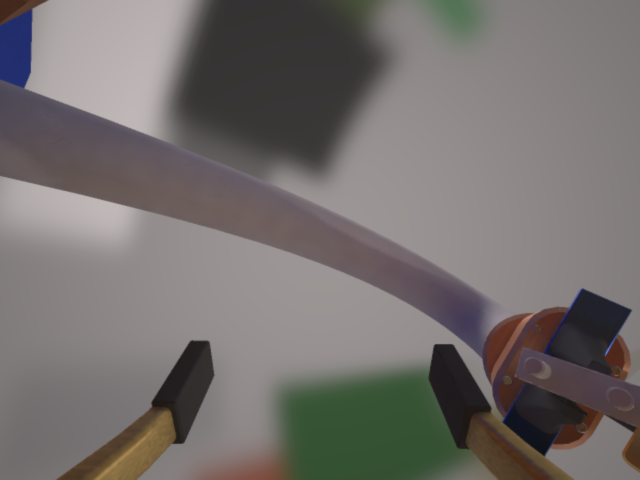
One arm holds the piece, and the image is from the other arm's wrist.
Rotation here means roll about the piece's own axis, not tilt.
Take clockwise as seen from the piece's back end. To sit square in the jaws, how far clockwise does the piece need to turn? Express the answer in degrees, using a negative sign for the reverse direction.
-13
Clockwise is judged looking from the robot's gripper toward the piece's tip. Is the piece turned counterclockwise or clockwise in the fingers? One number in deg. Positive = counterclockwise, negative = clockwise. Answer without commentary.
-13
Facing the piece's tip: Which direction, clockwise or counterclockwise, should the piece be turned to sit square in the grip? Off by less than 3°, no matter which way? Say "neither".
Clockwise
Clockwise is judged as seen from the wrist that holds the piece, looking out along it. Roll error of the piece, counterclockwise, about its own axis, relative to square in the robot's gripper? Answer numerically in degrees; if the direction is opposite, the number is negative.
-13
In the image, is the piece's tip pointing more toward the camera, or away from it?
Toward
